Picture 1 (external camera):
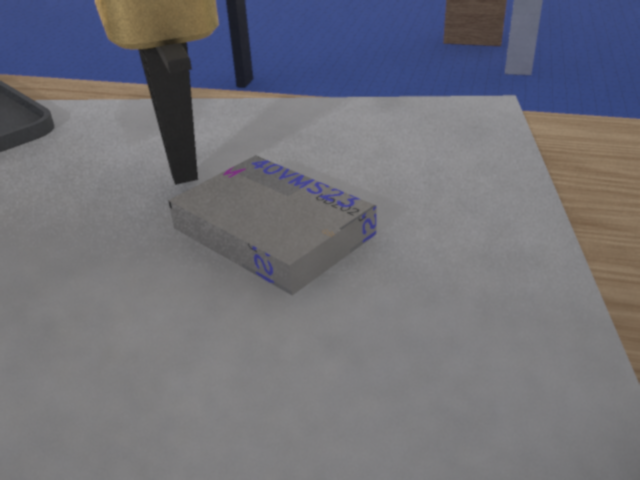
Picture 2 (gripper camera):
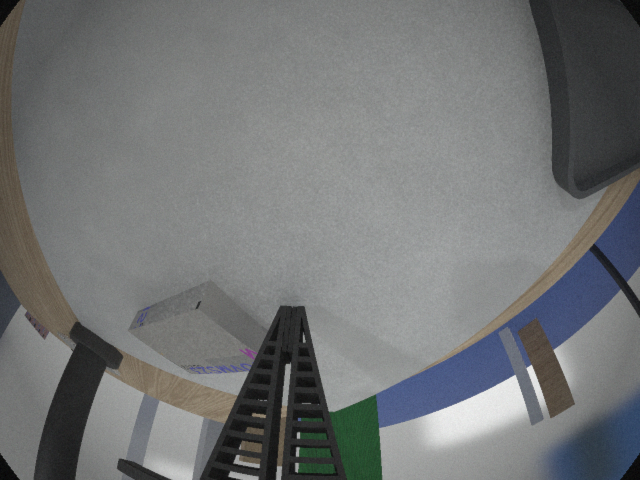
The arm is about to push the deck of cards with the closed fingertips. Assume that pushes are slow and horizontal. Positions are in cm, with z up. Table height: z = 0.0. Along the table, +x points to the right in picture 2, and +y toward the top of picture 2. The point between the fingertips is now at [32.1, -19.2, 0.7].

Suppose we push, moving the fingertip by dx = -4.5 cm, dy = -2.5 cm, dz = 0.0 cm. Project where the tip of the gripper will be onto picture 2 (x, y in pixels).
[224, 332]

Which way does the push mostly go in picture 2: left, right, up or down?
left

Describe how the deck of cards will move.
It slides along with almost no turn.

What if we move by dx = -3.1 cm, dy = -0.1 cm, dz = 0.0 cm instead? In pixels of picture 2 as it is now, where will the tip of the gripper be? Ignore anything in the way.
[235, 311]

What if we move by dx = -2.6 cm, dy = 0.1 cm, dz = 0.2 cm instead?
[242, 313]
